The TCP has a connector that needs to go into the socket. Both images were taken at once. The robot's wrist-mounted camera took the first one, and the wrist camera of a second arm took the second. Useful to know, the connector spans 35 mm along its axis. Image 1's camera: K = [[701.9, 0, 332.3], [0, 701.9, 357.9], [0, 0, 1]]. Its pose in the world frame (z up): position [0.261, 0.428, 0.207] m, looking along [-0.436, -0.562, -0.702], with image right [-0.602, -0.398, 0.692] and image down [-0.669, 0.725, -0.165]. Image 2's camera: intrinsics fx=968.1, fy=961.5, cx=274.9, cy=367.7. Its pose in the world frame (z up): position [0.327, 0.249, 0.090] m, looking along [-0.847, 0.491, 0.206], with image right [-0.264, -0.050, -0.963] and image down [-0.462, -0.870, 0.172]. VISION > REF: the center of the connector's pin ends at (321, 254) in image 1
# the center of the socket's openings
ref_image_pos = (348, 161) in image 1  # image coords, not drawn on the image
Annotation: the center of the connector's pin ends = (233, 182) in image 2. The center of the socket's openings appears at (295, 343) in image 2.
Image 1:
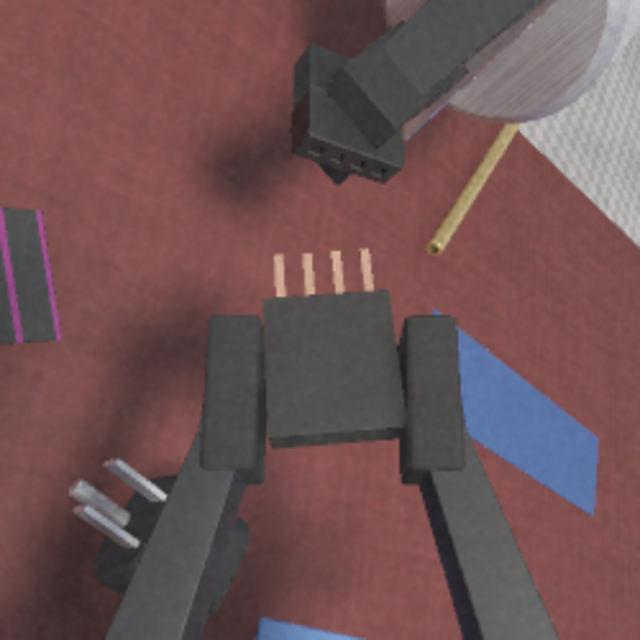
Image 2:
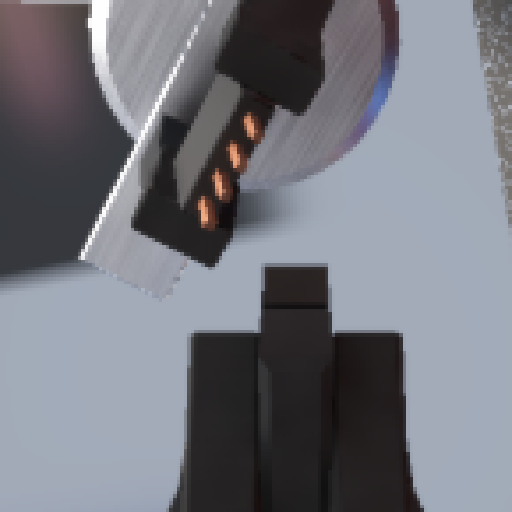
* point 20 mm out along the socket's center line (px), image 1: (349, 246)
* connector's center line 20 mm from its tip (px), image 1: (330, 354)
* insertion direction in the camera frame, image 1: [0.00, -0.95, 0.32]
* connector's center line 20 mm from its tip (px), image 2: (221, 141)
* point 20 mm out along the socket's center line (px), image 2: (295, 276)
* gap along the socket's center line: 28.8 mm
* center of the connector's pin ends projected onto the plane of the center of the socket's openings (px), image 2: (220, 263)
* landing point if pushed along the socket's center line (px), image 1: (322, 119)
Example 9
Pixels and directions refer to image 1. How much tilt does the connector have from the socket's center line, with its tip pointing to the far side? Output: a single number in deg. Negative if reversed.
+7.4
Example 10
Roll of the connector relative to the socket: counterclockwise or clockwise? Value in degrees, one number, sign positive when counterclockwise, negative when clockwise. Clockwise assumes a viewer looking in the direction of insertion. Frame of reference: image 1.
+29.7
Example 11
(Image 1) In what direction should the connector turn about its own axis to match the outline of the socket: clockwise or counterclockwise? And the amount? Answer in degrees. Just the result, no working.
29.7° clockwise
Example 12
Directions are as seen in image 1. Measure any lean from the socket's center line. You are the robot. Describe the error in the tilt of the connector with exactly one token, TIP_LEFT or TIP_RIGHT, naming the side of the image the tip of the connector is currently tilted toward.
TIP_LEFT
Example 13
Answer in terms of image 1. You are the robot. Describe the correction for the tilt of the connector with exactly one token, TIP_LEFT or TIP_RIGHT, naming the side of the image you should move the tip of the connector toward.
TIP_RIGHT
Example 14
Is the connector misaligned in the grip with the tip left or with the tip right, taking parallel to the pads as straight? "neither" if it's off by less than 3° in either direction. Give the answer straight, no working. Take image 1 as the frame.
left
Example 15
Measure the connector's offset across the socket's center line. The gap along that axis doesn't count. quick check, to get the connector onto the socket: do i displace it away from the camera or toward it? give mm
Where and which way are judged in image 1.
away from the camera, 13.7 mm
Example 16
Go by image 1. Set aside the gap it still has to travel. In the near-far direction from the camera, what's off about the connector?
It's too near the camera.
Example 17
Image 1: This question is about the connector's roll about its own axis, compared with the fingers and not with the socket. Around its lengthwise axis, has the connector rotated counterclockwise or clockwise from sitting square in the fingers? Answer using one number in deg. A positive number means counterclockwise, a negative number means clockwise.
+0.3
